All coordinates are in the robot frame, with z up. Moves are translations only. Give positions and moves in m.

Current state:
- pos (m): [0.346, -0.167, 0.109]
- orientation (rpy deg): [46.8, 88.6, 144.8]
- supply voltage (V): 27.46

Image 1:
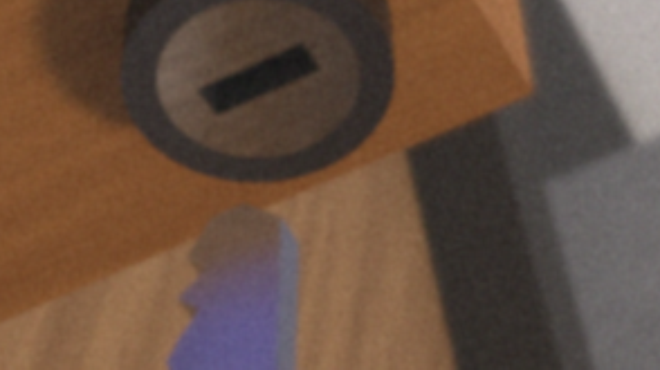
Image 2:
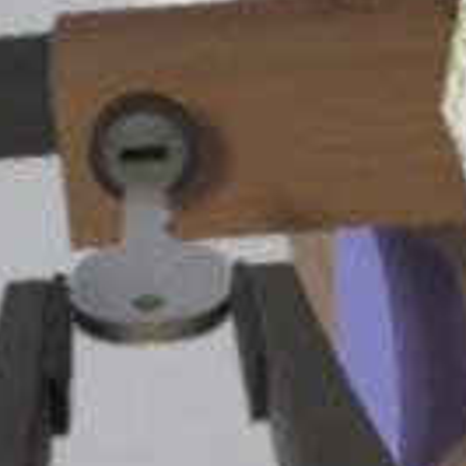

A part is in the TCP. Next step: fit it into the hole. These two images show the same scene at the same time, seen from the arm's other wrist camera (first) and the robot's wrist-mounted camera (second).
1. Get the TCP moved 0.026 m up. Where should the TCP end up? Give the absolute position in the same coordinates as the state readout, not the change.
[0.346, -0.167, 0.135]
